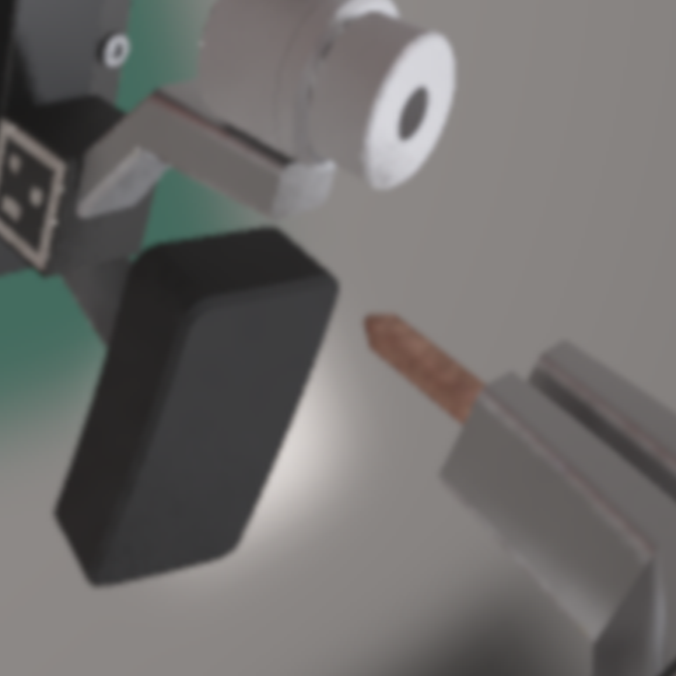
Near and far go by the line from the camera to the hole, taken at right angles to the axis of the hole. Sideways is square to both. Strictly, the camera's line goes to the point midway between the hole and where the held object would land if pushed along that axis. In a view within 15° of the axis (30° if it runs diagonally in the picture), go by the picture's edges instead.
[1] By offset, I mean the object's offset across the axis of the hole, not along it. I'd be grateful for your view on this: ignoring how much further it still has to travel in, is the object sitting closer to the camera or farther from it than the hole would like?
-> farther
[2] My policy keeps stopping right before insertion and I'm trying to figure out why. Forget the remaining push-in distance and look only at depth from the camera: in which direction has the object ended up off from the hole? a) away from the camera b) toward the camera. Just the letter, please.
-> a
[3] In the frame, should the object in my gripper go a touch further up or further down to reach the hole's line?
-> up
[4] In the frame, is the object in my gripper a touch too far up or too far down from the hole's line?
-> down
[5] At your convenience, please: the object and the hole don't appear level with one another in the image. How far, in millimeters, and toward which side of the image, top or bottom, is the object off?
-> Toward the bottom, 18.4 mm
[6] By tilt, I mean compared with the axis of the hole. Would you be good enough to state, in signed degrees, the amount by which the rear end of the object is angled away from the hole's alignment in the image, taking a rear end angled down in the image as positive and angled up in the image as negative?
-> +2.0°
